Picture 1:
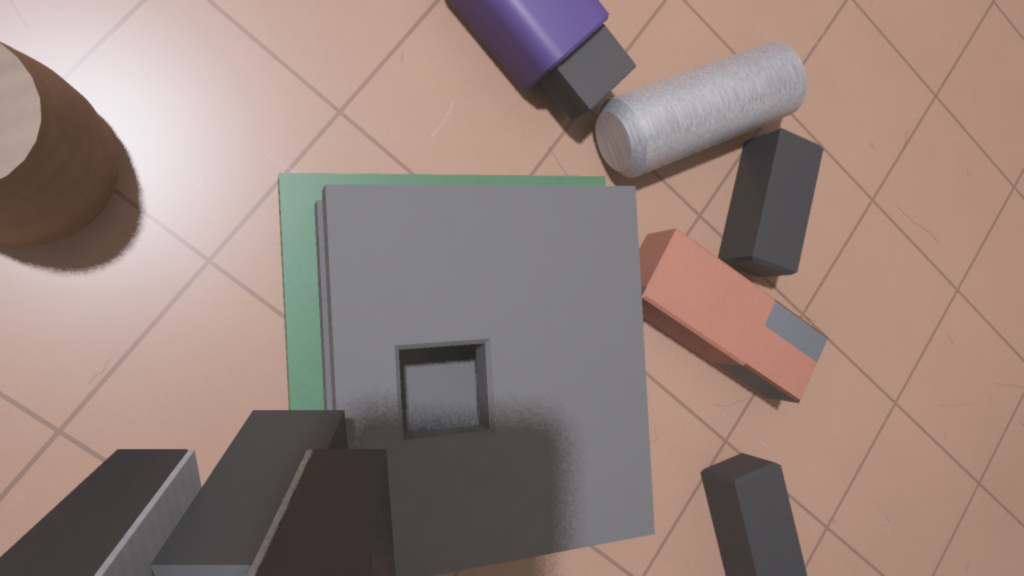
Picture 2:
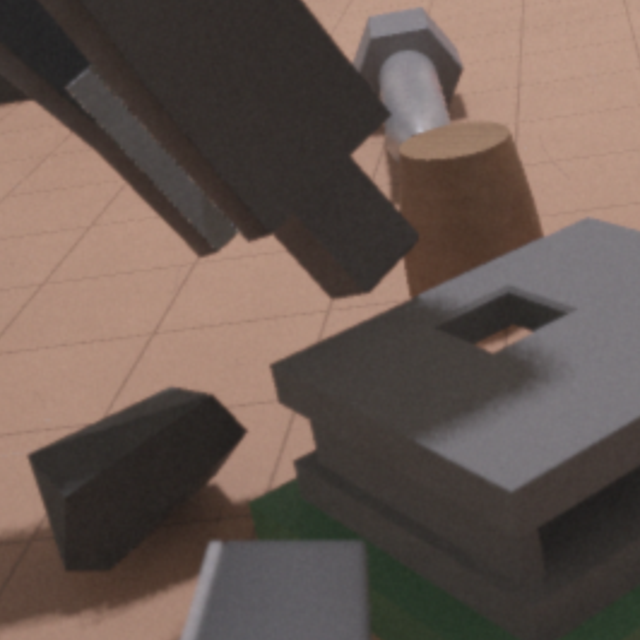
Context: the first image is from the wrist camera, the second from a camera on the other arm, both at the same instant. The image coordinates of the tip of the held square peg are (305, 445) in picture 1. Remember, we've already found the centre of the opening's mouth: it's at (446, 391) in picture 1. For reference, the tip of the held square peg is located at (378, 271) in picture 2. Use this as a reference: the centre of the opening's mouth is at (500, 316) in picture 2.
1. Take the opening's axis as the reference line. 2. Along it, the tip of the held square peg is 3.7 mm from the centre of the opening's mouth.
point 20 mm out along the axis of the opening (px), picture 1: (487, 408)
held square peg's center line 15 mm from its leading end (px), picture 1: (268, 520)
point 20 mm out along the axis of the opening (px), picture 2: (476, 175)
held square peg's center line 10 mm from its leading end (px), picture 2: (331, 218)
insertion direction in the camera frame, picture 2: [0.16, 0.92, 0.35]
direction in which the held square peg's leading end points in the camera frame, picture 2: [0.63, 0.74, 0.24]
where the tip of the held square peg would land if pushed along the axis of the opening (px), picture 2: (383, 295)
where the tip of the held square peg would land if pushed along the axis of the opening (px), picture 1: (303, 440)

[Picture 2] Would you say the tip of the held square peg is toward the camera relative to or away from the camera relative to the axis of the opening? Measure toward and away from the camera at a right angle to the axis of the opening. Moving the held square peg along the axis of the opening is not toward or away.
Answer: away

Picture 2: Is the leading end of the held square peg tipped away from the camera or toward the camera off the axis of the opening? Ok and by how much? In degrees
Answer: toward, 5°

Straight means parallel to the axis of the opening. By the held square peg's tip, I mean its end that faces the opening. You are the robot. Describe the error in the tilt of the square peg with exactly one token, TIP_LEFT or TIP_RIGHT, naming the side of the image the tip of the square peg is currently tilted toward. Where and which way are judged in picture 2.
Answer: TIP_RIGHT

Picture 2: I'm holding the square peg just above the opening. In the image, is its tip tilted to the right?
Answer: Yes

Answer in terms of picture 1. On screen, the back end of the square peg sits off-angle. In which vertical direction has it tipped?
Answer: Down

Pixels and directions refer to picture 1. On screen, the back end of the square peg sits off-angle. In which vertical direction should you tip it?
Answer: Up
